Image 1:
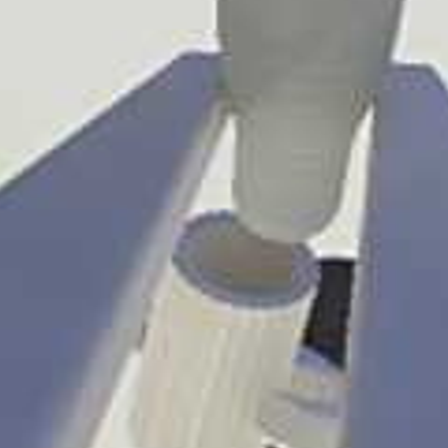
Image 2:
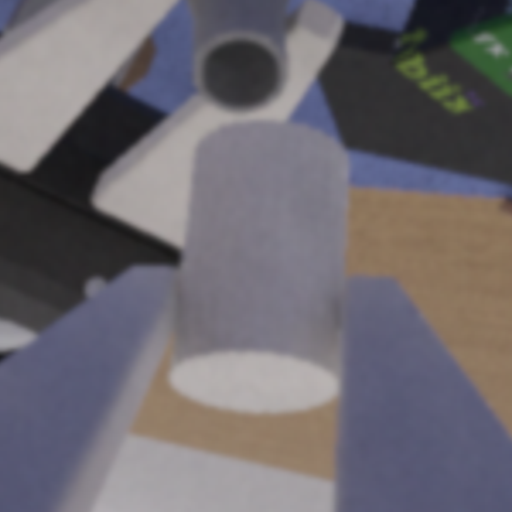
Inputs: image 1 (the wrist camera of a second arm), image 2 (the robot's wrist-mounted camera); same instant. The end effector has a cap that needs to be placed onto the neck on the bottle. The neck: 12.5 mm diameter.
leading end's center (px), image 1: (244, 257)
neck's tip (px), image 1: (287, 193)
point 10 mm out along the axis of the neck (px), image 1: (282, 234)
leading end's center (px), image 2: (271, 159)
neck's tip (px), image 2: (240, 74)
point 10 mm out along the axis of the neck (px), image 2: (241, 115)
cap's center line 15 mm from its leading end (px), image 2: (262, 273)
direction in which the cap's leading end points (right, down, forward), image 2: [0.04, -0.87, 0.49]
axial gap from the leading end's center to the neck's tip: 16 mm
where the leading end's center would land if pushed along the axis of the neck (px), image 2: (267, 89)
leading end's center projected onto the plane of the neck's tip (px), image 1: (250, 191)
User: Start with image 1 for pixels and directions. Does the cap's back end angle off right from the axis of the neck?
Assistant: no
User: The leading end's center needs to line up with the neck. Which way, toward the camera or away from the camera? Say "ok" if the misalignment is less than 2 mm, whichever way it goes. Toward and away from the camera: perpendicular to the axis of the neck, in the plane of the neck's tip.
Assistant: ok
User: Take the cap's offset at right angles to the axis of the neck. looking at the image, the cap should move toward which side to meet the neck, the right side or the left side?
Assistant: the right side
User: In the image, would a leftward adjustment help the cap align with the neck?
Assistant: No
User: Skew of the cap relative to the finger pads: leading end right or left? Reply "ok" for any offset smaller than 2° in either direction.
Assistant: ok
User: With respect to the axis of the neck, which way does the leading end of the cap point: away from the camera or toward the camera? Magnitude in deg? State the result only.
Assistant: 26° away
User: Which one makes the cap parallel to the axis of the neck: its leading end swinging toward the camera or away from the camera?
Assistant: toward
